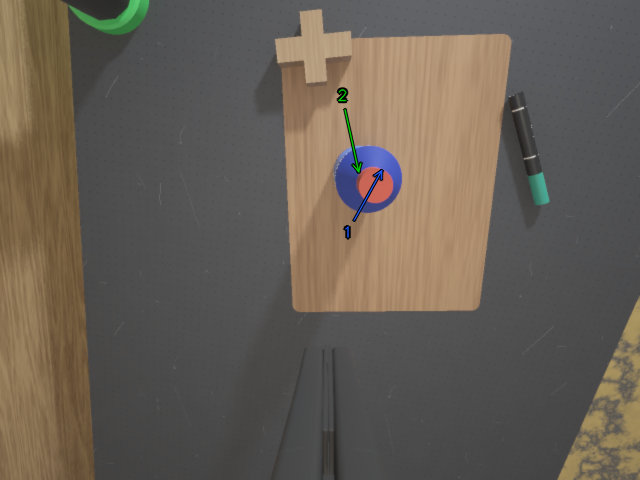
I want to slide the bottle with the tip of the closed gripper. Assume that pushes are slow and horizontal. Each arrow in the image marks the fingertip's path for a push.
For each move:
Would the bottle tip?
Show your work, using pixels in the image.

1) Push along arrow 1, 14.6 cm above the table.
Center of mass: [363, 176]
Path: [354, 220] to [381, 170]
The push is 14.6 cm up, and the edge of the base is 3.2 cm past the center of mass.
Tipping takes table friction over about 0.2, and most tables have more.
Answer: Yes.
